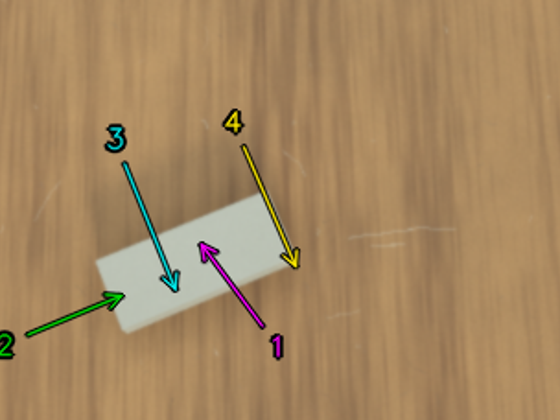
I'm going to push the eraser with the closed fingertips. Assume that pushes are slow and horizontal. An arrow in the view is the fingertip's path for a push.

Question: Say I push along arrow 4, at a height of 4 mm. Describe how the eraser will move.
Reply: It slides, and turns clockwise by about 40° (seen from above).
